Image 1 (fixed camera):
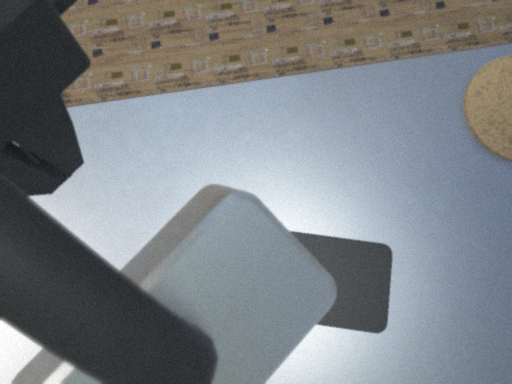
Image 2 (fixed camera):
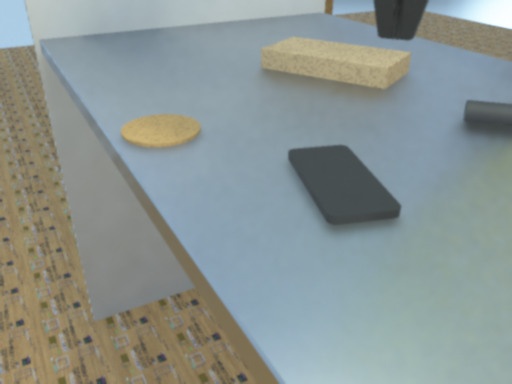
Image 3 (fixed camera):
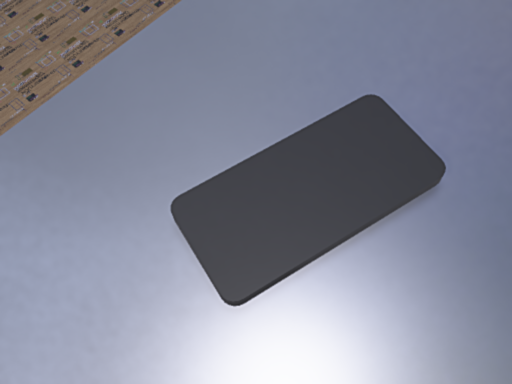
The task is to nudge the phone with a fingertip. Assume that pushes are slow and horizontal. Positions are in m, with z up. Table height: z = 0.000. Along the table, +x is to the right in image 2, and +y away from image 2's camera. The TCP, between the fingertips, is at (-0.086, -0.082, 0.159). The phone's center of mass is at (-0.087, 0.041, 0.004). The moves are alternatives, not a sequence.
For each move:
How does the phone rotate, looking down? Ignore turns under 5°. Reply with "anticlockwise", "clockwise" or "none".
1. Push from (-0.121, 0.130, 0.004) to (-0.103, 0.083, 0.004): none
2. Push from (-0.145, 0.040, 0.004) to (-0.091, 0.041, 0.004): none
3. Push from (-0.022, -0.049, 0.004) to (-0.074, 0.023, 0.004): none
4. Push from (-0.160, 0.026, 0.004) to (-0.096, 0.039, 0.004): none
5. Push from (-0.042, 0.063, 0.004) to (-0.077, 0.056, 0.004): anticlockwise
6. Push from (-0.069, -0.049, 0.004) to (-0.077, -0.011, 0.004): none
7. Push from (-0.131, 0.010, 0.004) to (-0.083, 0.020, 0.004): anticlockwise
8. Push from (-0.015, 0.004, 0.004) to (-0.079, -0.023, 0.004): clockwise
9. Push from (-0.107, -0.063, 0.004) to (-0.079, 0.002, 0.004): anticlockwise
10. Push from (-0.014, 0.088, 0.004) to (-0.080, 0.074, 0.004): anticlockwise
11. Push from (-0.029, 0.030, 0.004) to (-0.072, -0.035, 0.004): clockwise
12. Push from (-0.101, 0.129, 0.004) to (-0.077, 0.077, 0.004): clockwise
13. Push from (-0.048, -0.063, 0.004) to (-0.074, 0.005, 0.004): none
